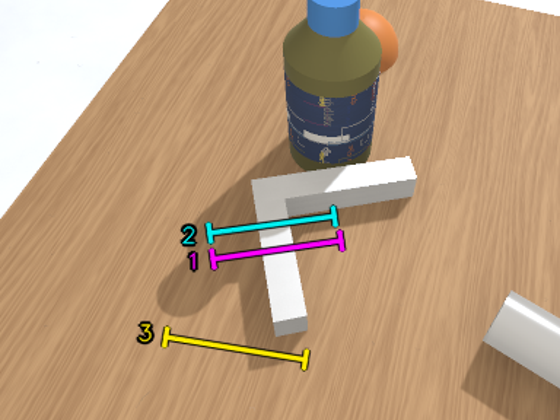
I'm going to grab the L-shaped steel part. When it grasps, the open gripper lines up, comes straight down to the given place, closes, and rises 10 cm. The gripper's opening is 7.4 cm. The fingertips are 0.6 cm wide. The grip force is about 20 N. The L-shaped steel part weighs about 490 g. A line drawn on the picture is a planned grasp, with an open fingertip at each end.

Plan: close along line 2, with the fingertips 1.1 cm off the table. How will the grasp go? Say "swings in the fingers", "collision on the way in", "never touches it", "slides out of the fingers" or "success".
success
